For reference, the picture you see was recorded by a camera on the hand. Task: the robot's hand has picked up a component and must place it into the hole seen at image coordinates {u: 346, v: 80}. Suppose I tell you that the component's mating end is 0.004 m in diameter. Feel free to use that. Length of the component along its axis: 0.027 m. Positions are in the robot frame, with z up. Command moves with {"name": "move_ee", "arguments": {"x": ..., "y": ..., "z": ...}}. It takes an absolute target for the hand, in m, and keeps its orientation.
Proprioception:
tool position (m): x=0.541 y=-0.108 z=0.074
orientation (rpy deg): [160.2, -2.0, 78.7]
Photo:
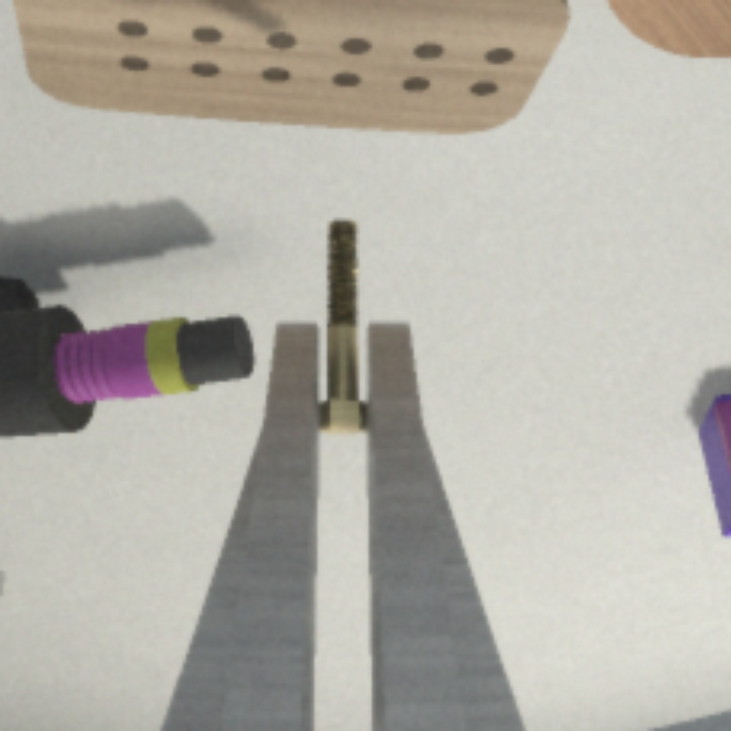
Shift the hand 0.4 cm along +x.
{"name": "move_ee", "arguments": {"x": 0.545, "y": -0.108, "z": 0.074}}
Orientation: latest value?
[160.2, -2.0, 78.7]
